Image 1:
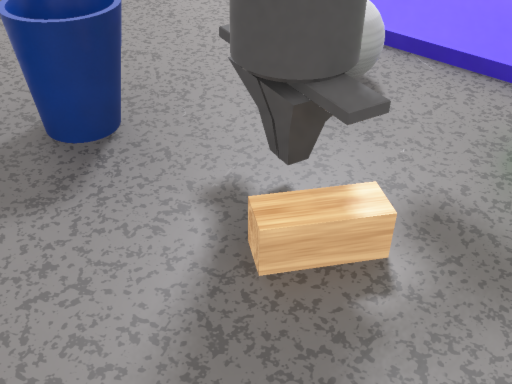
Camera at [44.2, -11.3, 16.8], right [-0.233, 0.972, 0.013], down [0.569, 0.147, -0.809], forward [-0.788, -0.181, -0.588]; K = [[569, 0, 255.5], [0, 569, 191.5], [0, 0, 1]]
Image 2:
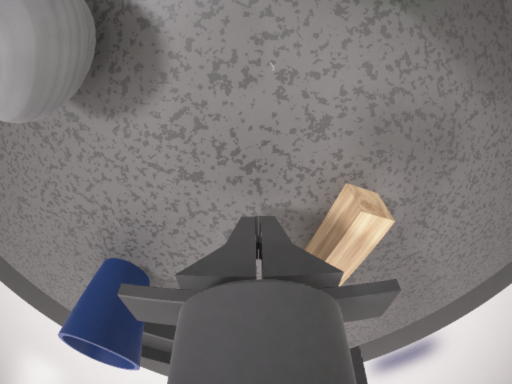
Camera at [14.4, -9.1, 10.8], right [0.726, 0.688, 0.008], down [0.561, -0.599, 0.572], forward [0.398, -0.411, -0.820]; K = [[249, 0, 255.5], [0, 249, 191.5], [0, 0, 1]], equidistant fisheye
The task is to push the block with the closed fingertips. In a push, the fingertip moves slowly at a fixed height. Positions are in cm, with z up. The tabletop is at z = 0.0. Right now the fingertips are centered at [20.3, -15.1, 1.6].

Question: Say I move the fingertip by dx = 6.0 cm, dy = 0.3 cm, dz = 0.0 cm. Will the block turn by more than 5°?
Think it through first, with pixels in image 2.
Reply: The push goes from [258, 224] to [329, 268].
In image 2, it goes mostly right.
The center of mass is at [344, 239]. Projected to the push's height, it's at [345, 243].
The push's line passes below the center of mass.
Pushing right, below the center of mass, turns it counterclockwise.
Answer: Yes.

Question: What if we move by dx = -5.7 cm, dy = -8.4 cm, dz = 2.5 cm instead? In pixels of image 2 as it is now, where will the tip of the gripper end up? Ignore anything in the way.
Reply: [86, 276]

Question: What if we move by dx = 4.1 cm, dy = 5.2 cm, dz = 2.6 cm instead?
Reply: [402, 242]

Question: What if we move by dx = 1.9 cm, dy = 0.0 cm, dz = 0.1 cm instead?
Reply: [283, 243]

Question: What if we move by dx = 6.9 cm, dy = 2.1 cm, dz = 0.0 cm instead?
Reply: [360, 259]

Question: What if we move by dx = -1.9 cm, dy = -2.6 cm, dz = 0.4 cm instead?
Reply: [196, 236]
